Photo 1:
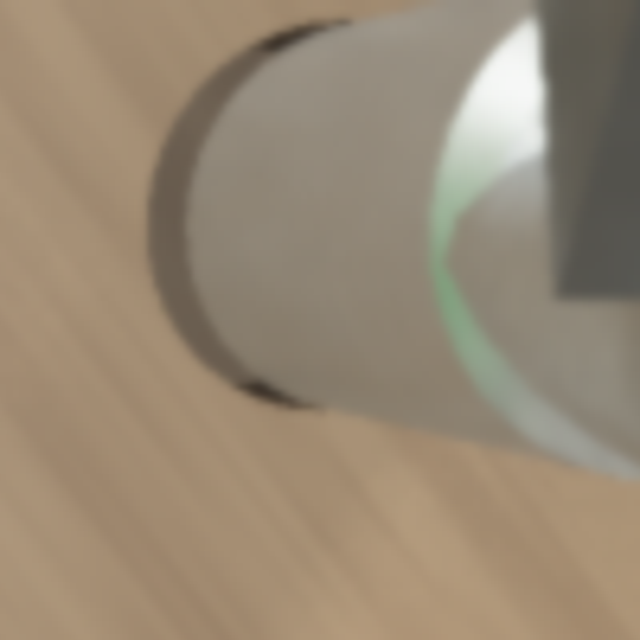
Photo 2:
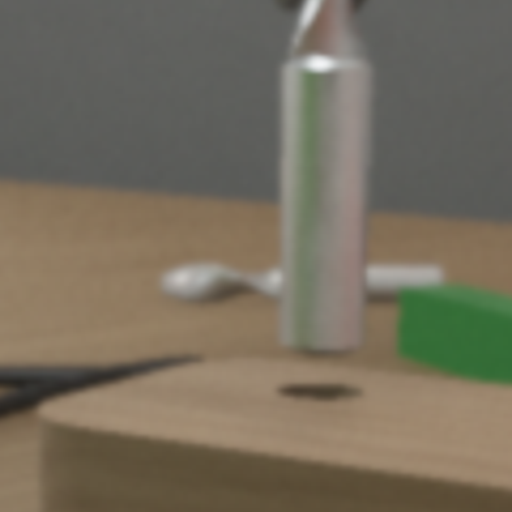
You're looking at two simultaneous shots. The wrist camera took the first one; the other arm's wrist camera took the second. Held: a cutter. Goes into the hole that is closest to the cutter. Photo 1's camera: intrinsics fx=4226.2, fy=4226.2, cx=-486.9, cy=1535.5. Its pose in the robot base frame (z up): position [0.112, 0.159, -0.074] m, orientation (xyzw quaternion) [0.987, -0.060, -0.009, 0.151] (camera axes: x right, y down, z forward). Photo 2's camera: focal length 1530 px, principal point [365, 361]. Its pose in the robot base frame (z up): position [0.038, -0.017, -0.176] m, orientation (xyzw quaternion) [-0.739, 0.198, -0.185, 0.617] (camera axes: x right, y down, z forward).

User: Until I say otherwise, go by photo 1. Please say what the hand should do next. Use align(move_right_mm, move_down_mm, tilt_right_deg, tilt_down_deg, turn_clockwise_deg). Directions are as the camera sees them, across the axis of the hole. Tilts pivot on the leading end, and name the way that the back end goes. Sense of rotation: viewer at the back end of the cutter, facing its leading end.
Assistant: align(0.0, 0.0, 0, 0, 0)
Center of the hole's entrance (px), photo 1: [332, 218]
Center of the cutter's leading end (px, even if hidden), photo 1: [366, 218]
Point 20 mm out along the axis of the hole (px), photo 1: [468, 218]
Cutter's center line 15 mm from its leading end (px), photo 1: [473, 219]
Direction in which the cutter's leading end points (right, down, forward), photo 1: [0.00, -0.30, 0.95]
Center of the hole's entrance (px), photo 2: [320, 391]
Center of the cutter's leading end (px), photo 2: [321, 350]
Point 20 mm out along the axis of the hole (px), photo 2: [324, 241]
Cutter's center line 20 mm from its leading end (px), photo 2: [325, 199]
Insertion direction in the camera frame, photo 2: [-0.03, 0.98, 0.17]
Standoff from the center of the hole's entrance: 5.5 mm
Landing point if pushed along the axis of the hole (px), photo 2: [320, 391]
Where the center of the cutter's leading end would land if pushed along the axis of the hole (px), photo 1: [333, 218]
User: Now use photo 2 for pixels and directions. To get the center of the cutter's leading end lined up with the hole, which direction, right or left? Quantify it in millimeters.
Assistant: 0.0 mm
